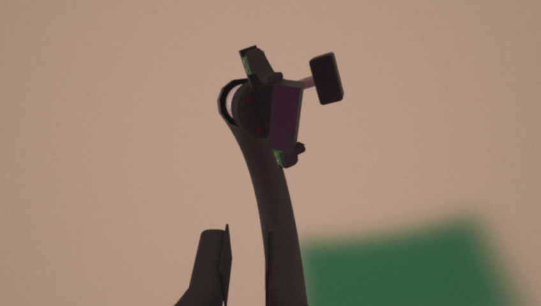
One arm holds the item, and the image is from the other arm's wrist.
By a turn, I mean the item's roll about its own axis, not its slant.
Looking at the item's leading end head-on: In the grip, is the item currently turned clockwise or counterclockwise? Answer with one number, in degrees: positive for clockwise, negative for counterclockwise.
23
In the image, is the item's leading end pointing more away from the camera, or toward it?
Toward
